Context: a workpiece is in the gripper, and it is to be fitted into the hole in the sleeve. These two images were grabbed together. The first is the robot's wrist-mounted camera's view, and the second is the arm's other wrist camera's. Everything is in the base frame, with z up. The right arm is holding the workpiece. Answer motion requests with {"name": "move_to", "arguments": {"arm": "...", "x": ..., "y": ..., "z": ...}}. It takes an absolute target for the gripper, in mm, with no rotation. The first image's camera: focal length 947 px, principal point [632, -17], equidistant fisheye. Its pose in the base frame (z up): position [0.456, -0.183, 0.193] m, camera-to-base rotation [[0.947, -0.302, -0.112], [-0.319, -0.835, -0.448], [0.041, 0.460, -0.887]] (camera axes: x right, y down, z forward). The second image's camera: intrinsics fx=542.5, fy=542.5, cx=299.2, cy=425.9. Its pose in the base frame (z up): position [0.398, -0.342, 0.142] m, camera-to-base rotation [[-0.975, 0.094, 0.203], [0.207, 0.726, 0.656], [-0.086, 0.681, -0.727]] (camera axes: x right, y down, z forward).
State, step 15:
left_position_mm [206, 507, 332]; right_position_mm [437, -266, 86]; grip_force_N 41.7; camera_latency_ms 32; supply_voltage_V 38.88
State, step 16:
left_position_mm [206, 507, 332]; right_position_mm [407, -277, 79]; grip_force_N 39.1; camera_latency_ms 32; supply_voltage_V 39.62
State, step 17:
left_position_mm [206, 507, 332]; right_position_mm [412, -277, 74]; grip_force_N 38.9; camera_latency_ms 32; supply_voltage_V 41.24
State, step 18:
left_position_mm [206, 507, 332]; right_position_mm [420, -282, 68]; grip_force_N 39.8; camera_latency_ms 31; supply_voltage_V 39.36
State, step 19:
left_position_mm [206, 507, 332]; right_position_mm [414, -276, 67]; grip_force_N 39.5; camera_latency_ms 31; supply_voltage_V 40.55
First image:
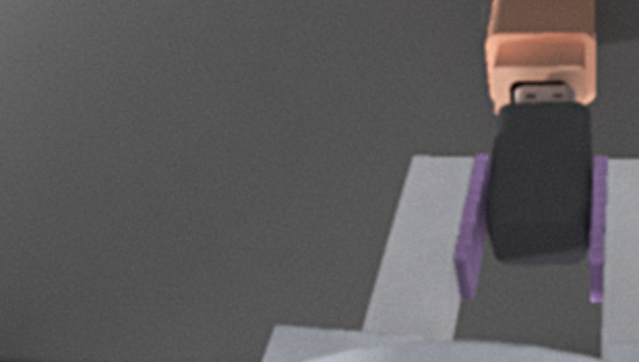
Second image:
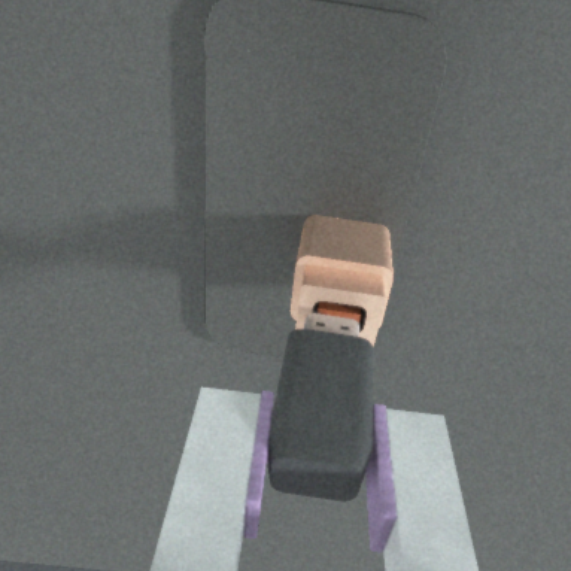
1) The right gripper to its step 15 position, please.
{"name": "move_to", "arguments": {"arm": "right", "x": 437, "y": -266, "z": 86}}
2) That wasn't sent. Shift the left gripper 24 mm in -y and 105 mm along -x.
{"name": "move_to", "arguments": {"arm": "left", "x": 101, "y": 483, "z": 332}}
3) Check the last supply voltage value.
40.55 V
